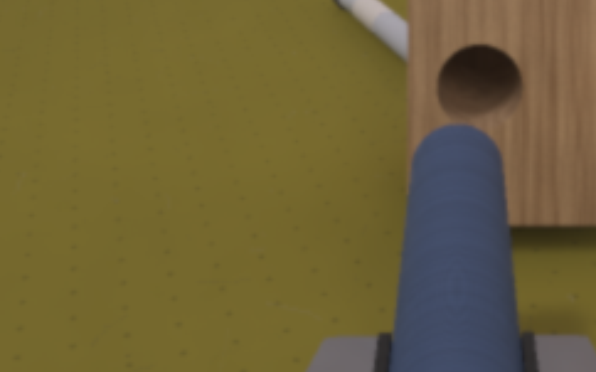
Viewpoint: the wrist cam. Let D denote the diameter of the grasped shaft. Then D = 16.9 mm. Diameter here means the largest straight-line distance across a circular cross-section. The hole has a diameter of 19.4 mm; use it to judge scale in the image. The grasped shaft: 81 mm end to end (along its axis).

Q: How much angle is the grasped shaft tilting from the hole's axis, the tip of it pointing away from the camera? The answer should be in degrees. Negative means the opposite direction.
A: 0

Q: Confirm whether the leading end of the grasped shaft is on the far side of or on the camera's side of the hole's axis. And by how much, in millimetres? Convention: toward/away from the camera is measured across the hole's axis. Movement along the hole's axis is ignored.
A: 1 mm to the camera's side
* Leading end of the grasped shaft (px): (457, 169)
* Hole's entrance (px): (479, 87)
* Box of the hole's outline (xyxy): [436, 44, 522, 129]
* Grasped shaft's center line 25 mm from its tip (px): (457, 241)
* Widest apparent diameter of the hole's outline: 86 px
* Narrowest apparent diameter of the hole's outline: 85 px
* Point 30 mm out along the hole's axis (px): (483, 143)
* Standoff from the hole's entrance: 42 mm
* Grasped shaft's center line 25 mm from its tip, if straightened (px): (457, 240)
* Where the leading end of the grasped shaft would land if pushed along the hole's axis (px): (457, 85)
